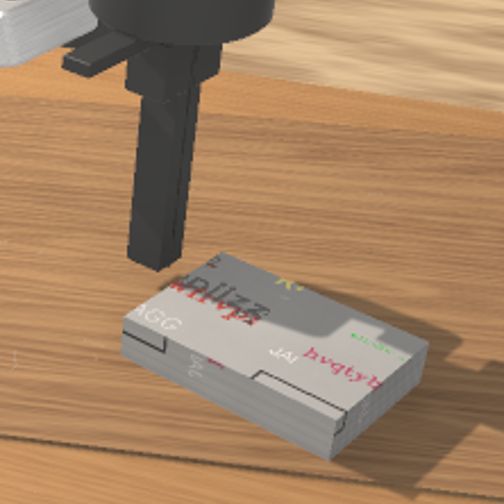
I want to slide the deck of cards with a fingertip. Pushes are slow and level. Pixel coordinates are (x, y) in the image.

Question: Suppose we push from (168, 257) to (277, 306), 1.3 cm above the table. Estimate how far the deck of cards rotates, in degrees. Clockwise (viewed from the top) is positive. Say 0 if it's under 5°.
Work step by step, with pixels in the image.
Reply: In the image, it goes mostly right.
The center of mass is at (271, 348). Projected to the push's height, it's at (272, 341).
The push's line passes above the center of mass.
Pushing right, above the center of mass, turns it clockwise.
Answer: 16
